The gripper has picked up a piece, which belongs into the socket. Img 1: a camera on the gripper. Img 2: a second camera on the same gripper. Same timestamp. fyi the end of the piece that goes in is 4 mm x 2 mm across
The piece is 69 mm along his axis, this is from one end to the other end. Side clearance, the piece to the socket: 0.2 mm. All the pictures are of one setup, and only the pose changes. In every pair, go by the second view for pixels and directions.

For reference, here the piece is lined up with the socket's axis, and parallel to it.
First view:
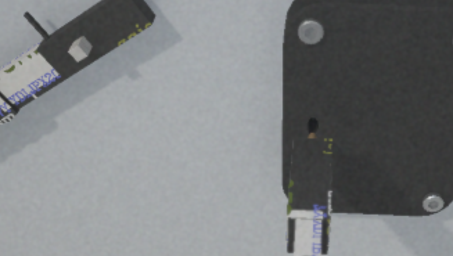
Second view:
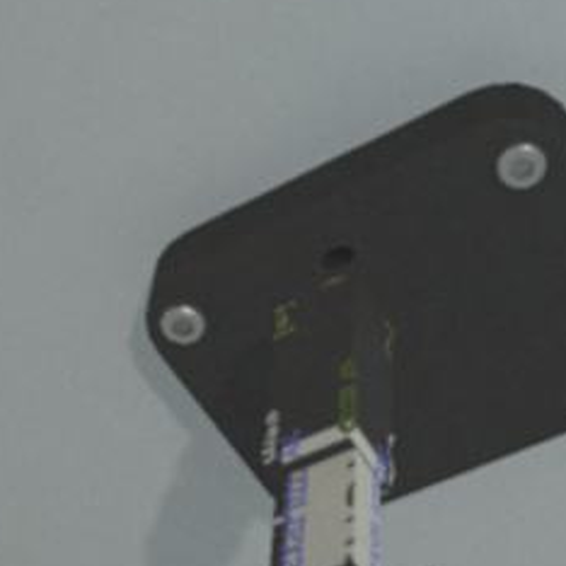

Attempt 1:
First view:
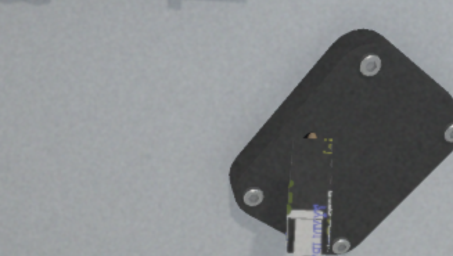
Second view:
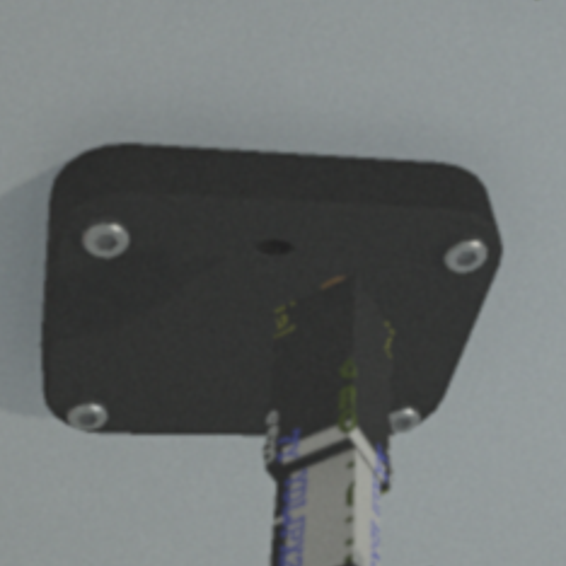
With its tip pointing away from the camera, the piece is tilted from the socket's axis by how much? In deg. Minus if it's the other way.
+14.2
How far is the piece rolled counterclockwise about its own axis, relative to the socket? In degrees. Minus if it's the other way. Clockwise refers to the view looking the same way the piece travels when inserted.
+40.4
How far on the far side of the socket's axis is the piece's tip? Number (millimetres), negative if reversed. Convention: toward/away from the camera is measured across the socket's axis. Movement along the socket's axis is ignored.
-4.6

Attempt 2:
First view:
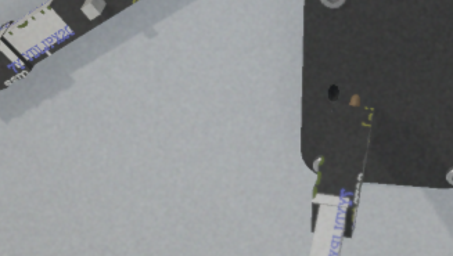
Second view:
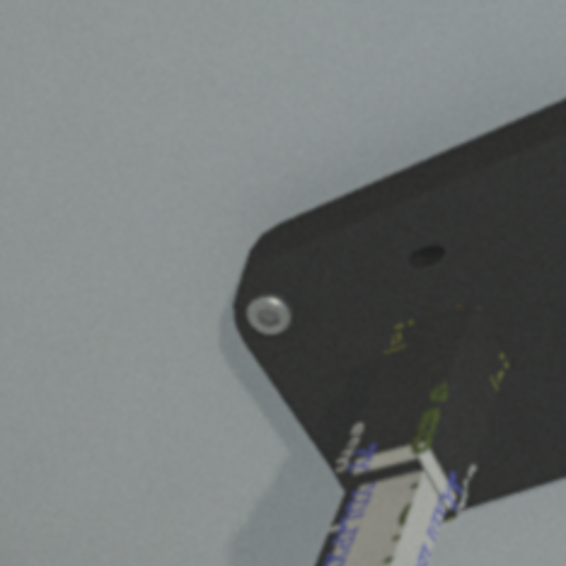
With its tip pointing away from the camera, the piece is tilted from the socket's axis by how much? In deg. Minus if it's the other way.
+0.2
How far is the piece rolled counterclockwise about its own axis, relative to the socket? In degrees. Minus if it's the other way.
-0.6
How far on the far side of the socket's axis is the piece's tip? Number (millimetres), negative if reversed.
+2.5

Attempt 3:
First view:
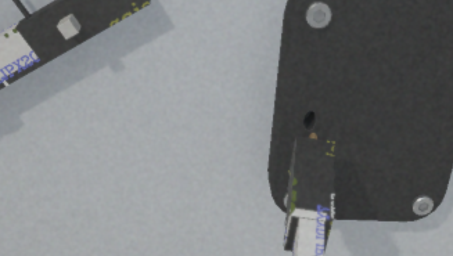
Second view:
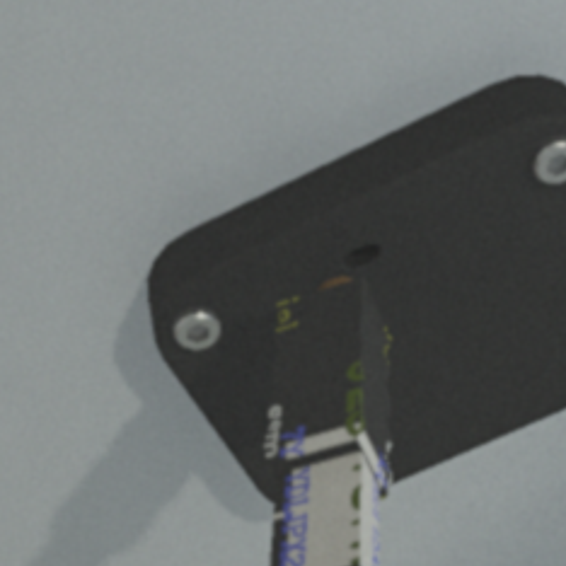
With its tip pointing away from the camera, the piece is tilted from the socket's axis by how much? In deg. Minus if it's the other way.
+7.1
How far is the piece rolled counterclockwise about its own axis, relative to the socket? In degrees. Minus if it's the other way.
-2.2
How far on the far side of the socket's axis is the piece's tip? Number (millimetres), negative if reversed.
+1.3

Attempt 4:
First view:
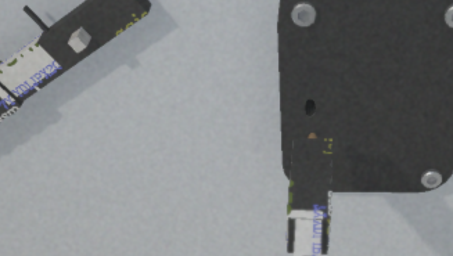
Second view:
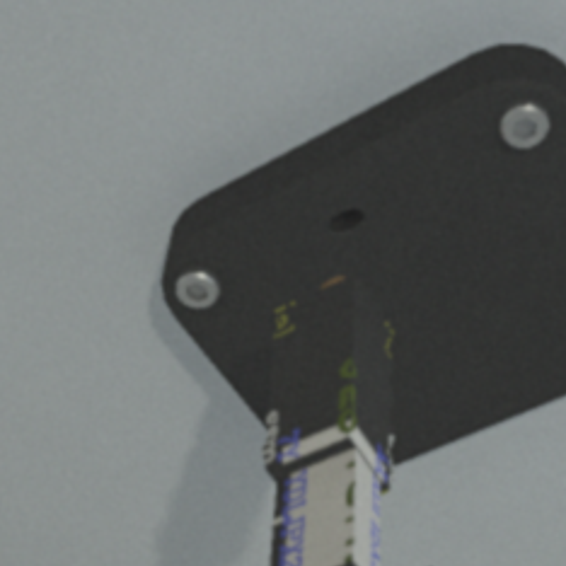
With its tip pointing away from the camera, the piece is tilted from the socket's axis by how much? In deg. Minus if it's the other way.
+1.5
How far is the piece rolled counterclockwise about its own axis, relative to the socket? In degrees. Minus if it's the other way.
-2.0
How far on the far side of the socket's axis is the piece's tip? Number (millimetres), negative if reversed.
+1.2
